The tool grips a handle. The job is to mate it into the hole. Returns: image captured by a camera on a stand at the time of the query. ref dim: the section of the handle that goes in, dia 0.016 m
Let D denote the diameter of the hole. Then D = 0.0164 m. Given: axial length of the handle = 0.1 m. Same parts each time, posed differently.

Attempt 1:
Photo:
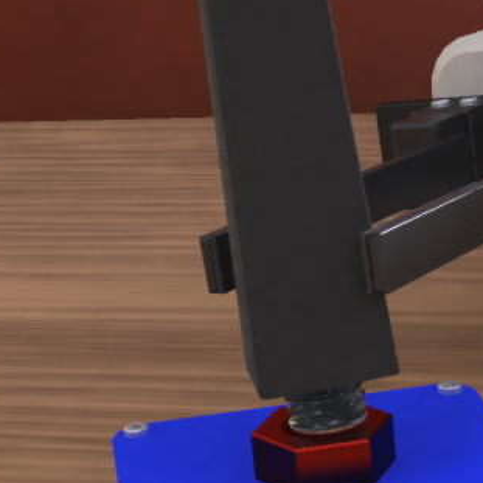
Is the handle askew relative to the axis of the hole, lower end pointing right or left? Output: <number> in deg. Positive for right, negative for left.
4
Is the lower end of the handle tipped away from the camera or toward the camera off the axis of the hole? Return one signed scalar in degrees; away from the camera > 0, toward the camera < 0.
-4
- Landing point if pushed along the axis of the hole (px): (329, 426)

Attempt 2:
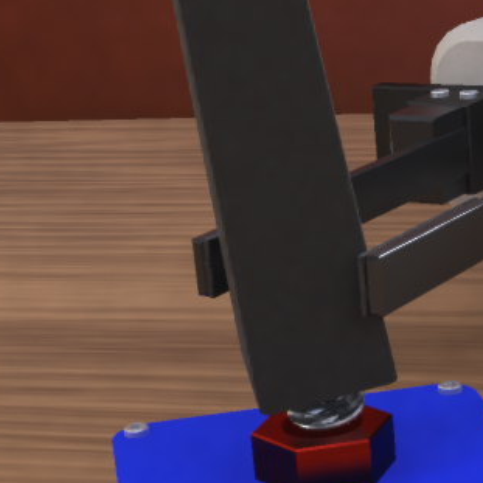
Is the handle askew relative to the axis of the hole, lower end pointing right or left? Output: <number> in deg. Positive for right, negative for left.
6
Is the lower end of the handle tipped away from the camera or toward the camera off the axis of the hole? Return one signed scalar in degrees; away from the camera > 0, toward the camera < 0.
13
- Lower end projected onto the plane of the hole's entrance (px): (327, 419)

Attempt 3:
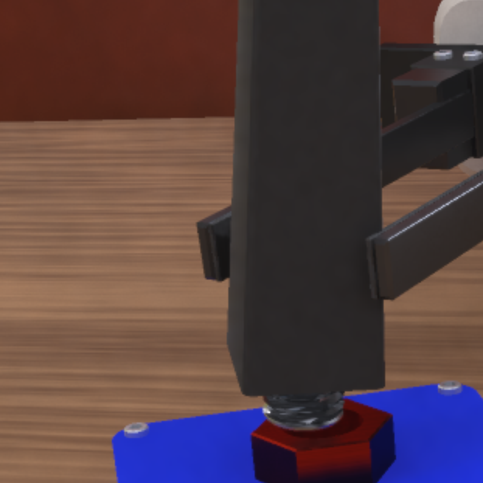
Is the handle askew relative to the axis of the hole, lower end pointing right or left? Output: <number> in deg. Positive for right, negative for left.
-5
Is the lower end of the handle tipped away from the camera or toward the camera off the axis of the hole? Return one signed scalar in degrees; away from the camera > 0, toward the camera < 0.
5
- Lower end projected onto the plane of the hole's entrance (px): (305, 433)
